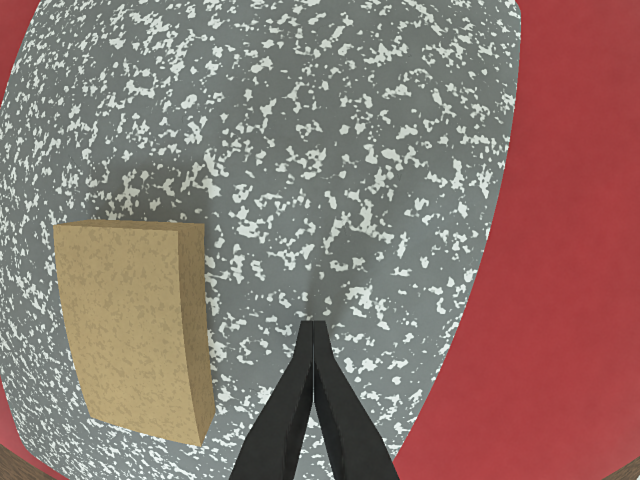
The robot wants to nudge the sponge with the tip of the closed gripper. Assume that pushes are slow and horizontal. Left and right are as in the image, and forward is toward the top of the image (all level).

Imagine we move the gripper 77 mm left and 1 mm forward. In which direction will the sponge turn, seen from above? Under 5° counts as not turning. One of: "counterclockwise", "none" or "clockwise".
none
